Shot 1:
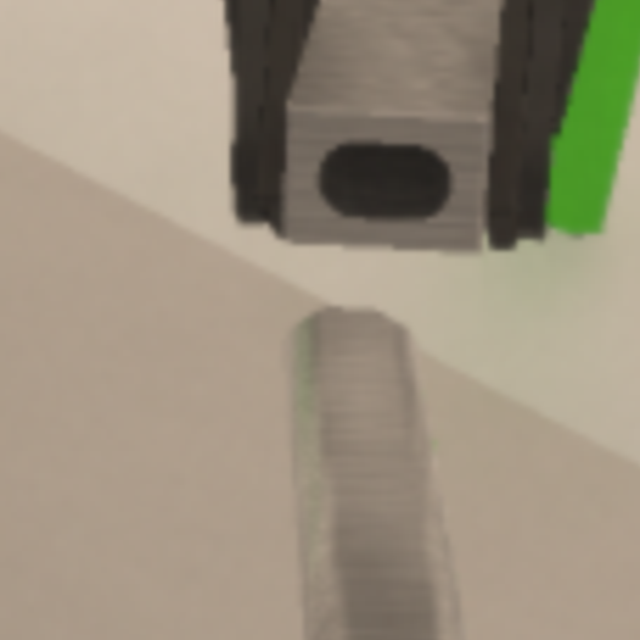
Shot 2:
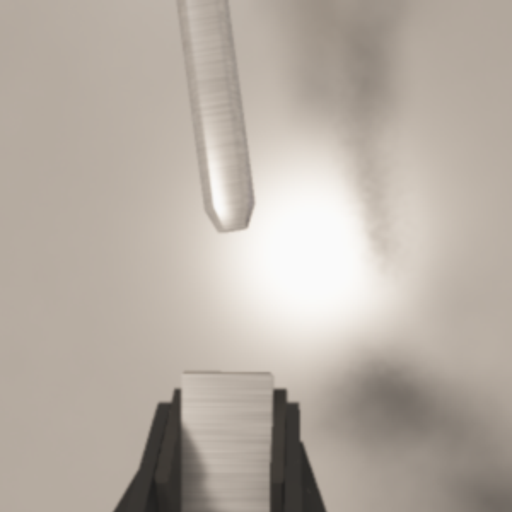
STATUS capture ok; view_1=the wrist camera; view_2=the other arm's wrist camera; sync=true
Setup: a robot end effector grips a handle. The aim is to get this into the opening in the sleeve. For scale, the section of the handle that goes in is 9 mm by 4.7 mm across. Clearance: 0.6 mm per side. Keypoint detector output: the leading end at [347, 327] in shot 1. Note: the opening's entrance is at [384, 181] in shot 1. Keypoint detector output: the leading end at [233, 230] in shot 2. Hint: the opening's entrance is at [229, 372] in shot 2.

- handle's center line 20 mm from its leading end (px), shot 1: [363, 454]
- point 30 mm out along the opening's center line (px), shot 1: [348, 341]
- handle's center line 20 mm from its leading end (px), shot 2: [217, 114]
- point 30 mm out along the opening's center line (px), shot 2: [230, 197]
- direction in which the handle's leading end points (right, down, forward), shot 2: [0.13, 0.99, 0.01]
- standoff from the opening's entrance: 25 mm
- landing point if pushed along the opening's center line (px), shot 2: [232, 372]
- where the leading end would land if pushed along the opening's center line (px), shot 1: [377, 198]
